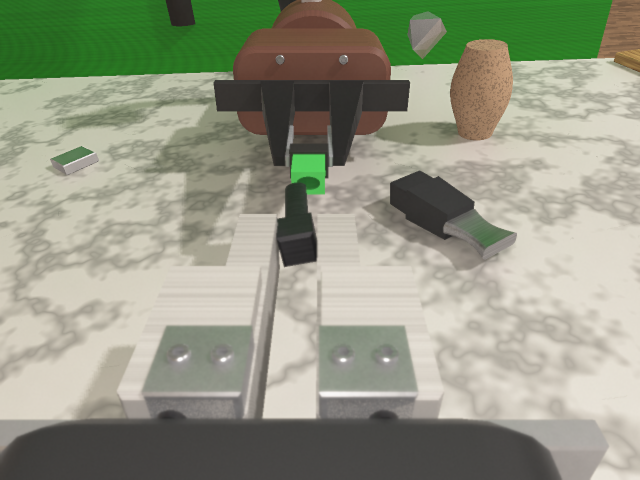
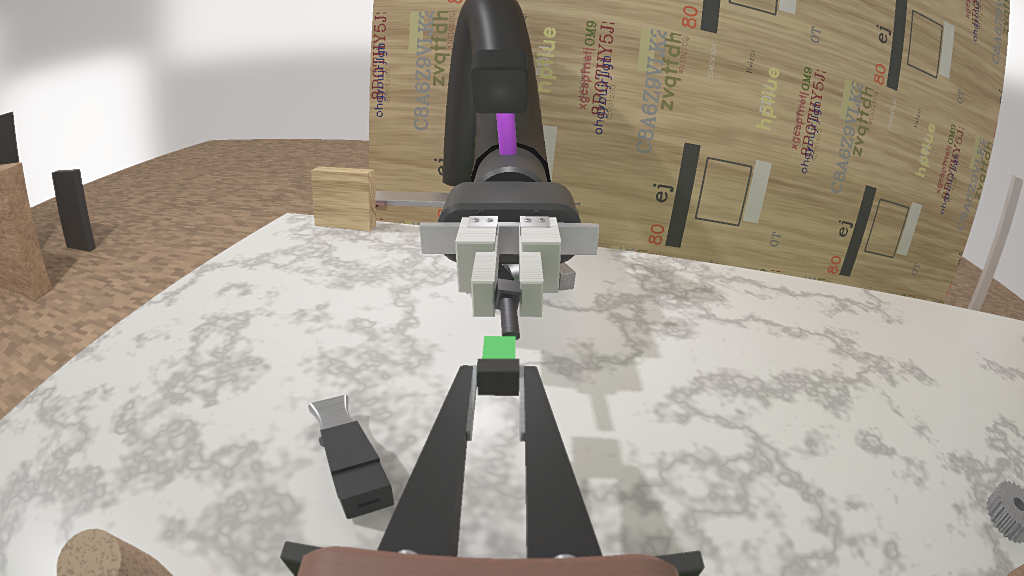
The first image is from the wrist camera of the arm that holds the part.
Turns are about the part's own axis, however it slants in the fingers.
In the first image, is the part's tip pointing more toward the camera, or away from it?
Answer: away

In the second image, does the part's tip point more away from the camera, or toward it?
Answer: toward

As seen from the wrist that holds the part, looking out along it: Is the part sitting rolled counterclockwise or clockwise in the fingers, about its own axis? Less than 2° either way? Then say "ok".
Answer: counterclockwise
